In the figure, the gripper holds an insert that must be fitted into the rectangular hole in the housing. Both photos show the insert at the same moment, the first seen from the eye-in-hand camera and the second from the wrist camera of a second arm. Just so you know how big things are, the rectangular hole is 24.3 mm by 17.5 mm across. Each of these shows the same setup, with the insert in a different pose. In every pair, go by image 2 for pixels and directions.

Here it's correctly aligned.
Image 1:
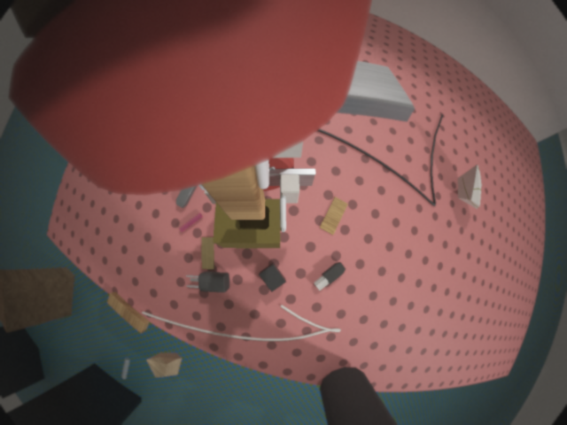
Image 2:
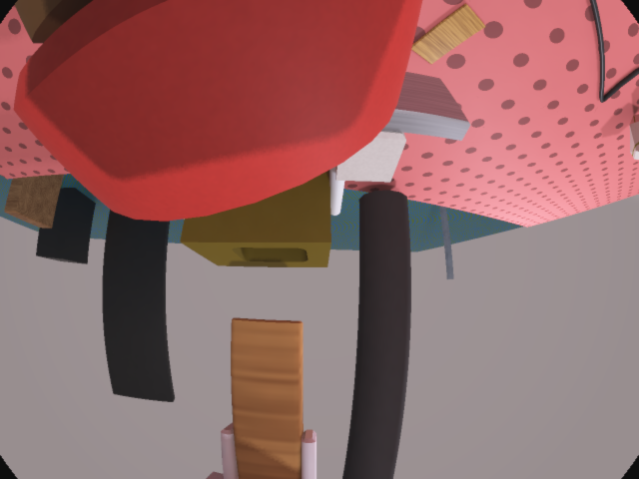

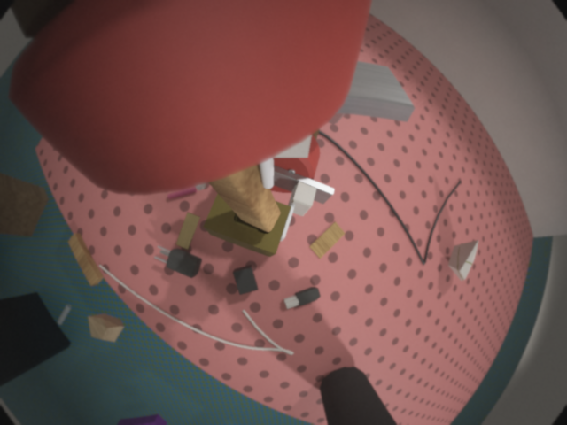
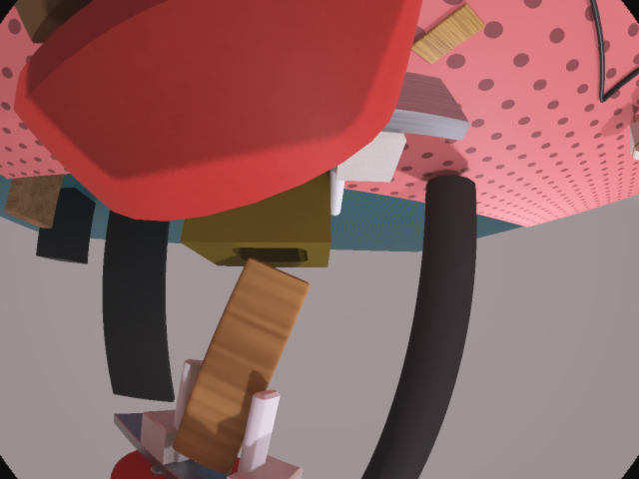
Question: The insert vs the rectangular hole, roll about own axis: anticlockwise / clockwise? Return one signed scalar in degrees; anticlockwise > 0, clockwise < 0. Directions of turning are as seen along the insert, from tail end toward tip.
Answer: -9
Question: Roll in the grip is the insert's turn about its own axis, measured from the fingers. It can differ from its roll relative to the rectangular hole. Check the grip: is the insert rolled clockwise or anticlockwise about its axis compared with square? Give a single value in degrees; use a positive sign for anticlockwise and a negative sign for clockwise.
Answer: -28
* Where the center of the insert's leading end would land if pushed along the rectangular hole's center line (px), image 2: (280, 256)
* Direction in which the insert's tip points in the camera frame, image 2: [0.37, -0.87, 0.33]

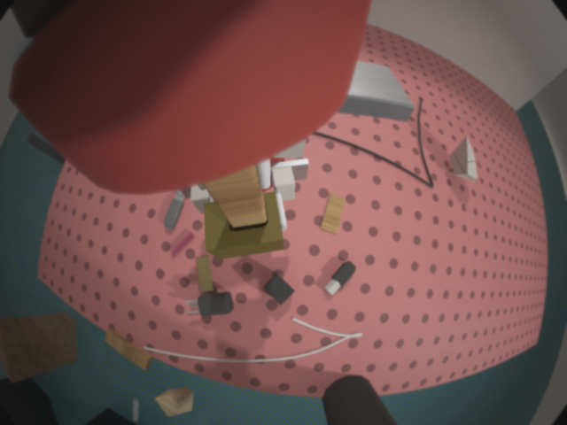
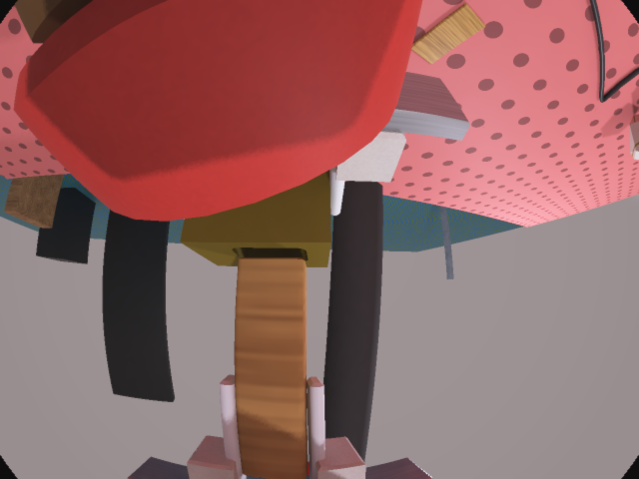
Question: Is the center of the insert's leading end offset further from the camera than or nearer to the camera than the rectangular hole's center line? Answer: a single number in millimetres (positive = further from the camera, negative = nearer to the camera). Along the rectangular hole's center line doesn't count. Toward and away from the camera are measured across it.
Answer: -0.4
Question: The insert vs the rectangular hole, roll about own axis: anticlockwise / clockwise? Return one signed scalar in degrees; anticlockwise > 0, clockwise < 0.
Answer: 0
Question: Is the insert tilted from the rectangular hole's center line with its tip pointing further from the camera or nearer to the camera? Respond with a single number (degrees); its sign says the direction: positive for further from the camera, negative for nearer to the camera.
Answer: 0
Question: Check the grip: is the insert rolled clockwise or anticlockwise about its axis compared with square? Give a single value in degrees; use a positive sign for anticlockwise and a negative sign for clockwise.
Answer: +9
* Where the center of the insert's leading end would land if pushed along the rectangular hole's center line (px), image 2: (274, 255)
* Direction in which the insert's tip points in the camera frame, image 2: [0.00, -0.94, 0.33]

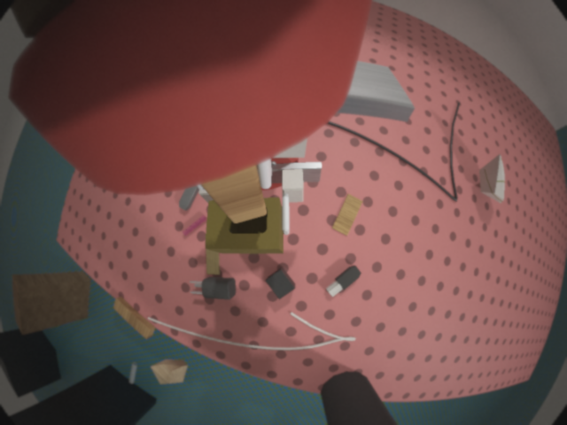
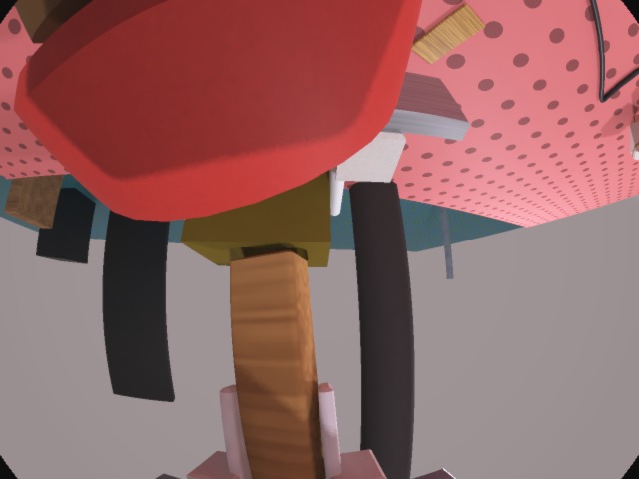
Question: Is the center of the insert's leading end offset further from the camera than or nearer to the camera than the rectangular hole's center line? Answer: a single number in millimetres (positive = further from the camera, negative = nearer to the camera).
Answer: -6.1
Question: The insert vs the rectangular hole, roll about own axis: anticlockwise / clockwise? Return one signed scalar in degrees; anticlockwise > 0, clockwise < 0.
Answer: +16
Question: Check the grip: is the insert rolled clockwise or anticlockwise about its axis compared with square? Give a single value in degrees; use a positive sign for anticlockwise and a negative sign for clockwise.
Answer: +16
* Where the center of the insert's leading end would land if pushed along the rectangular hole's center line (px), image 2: (269, 250)
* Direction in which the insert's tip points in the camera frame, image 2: [-0.09, -0.94, 0.33]

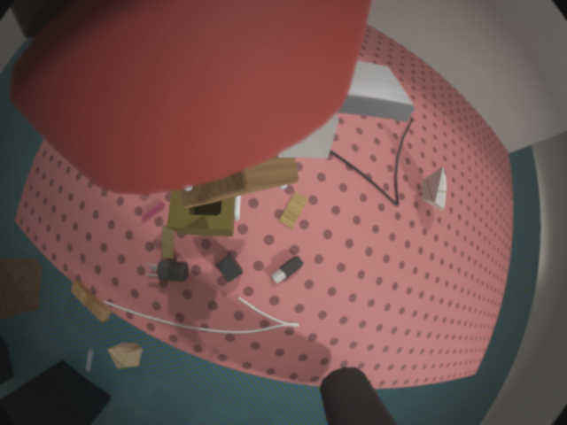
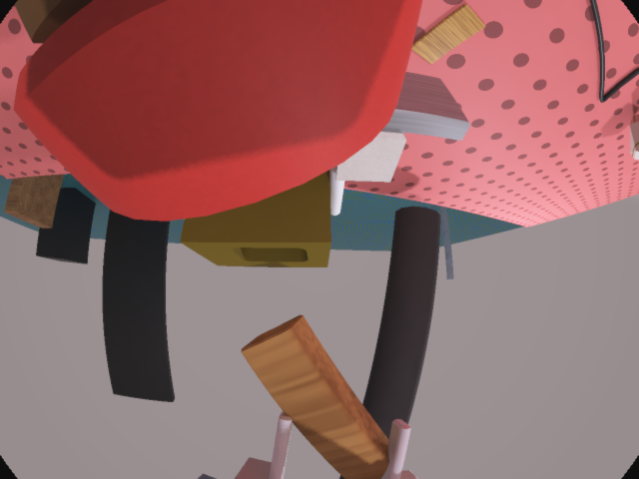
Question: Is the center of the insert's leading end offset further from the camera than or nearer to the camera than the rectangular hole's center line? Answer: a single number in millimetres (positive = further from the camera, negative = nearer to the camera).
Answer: +1.8
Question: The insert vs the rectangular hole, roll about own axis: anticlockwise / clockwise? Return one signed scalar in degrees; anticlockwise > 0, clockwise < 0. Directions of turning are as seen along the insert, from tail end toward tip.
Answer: +19
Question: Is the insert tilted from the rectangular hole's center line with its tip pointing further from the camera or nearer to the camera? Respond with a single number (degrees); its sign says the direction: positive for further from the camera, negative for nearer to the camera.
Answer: -4
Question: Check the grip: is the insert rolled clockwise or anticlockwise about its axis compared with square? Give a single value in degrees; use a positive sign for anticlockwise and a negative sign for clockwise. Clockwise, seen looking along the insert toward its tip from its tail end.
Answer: +14
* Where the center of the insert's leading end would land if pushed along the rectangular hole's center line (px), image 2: (273, 257)
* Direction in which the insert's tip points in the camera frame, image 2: [-0.51, -0.85, 0.11]

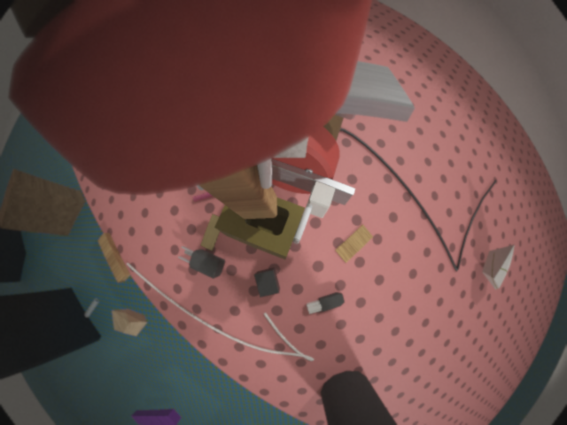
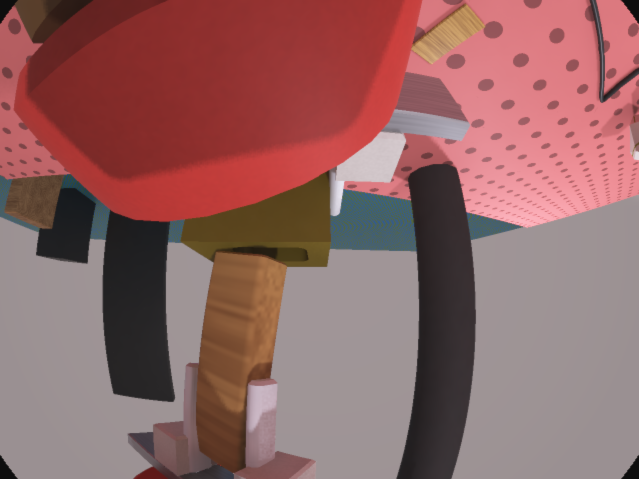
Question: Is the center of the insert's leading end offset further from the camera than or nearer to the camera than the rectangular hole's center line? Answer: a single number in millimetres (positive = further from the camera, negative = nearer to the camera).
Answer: -2.0
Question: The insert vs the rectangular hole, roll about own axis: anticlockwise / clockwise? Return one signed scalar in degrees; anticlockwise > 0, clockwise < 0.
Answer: +22
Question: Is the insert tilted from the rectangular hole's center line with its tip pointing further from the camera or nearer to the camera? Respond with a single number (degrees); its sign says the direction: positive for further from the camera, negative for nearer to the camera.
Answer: -6
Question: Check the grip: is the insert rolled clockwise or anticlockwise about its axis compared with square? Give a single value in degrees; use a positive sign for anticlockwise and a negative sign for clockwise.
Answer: 0
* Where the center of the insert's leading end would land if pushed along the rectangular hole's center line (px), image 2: (251, 252)
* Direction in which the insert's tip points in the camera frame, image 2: [0.14, -0.96, 0.25]
